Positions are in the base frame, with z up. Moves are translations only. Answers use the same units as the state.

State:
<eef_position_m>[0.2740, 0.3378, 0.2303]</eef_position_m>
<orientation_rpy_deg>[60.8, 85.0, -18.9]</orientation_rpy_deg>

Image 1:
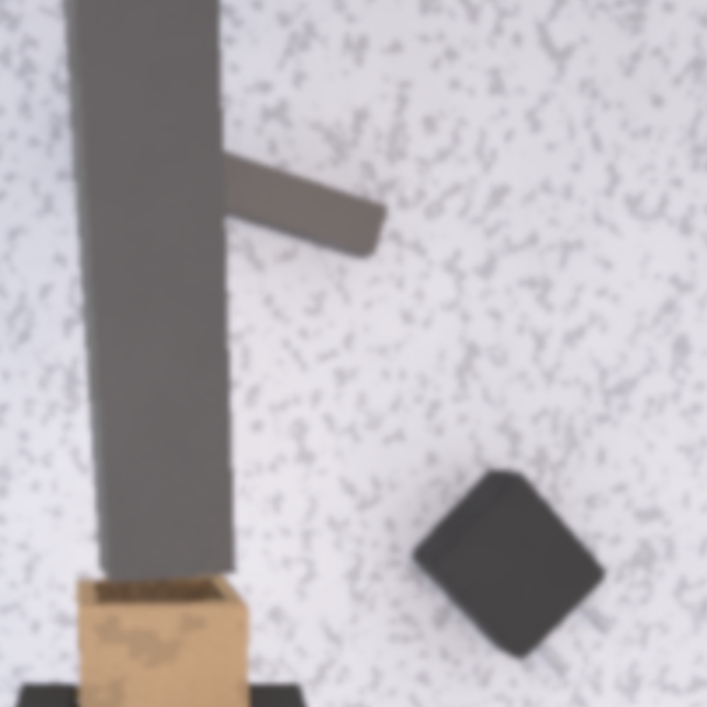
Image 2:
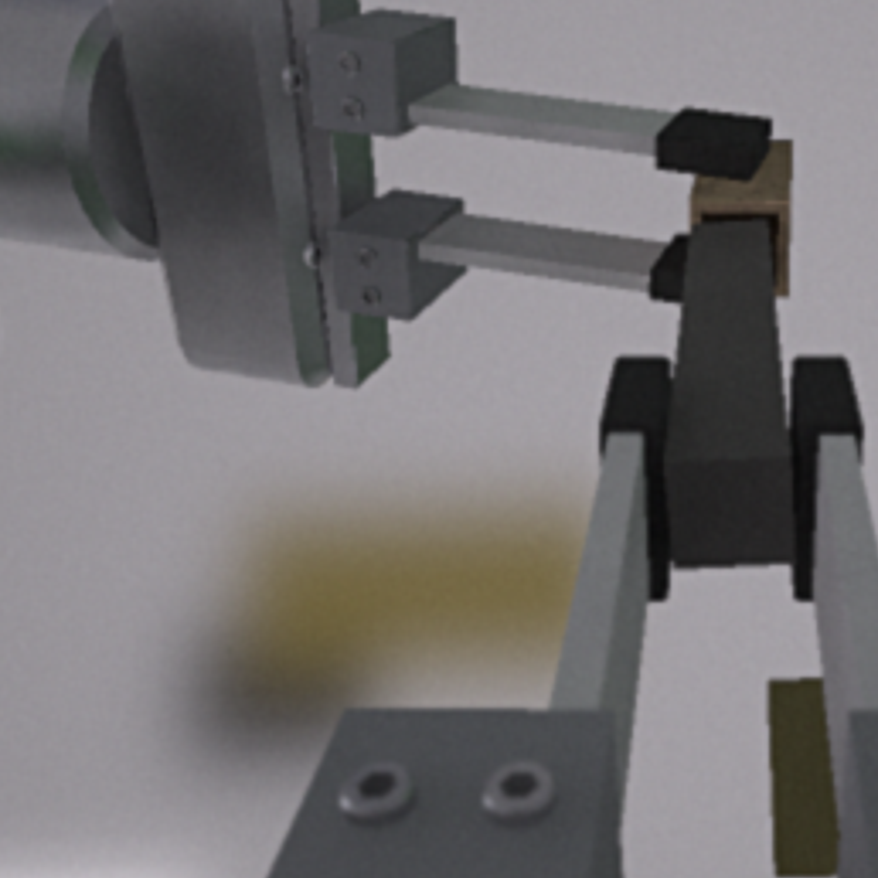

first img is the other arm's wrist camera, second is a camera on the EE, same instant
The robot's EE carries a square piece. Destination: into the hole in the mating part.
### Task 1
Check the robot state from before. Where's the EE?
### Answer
[0.2740, 0.3378, 0.2303]

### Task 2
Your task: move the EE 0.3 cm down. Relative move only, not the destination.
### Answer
[0.0000, 0.0000, -0.0030]
